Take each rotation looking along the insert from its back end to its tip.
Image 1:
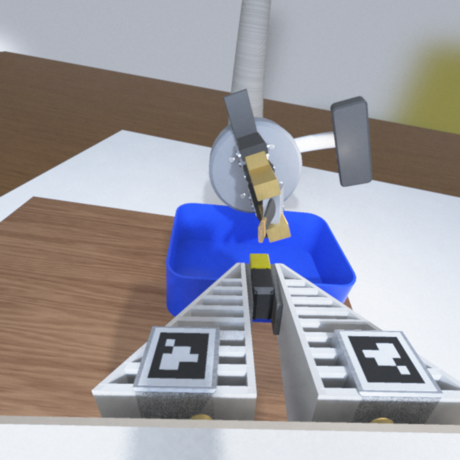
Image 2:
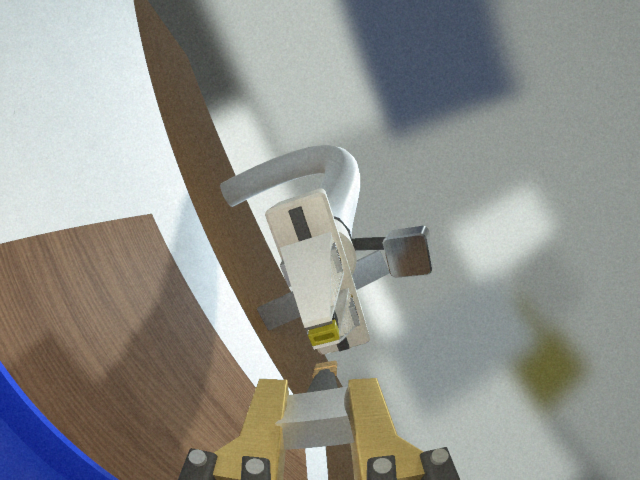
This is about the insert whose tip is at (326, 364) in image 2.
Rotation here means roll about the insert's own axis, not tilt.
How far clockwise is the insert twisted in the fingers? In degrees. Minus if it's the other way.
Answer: -13

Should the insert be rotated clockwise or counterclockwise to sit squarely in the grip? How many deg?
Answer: Clockwise, 13°
